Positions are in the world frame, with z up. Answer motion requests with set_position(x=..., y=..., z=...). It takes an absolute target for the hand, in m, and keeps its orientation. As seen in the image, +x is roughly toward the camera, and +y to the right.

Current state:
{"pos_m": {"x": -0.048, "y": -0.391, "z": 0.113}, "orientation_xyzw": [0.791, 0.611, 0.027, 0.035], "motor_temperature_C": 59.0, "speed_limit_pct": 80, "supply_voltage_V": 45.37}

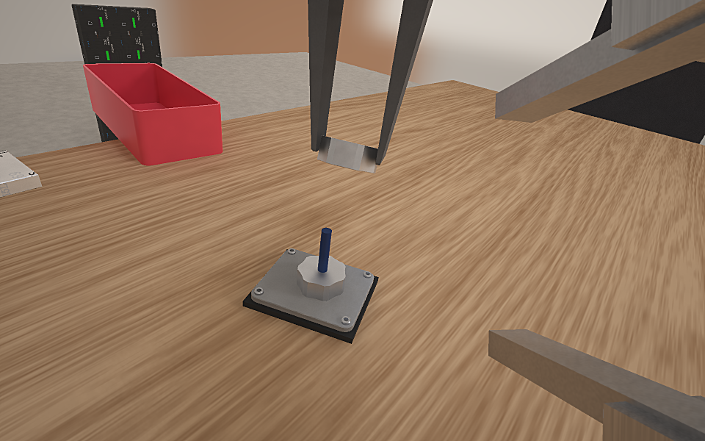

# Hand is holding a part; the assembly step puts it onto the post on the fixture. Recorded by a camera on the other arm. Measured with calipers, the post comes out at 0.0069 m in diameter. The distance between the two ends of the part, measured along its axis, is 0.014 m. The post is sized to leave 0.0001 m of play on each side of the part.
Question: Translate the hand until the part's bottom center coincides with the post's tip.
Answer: set_position(x=-0.056, y=-0.398, z=0.063)
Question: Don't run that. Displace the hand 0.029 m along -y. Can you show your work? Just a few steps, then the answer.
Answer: Now at {"x": -0.048, "y": -0.391, "z": 0.113}
Move by {"x": 0.000, "y": -0.029, "z": 0.000}
x: -0.048 + 0.000 = -0.048
y: -0.391 - 0.029 = -0.420
z: 0.113 + 0.000 = 0.113
So: set_position(x=-0.048, y=-0.420, z=0.113)
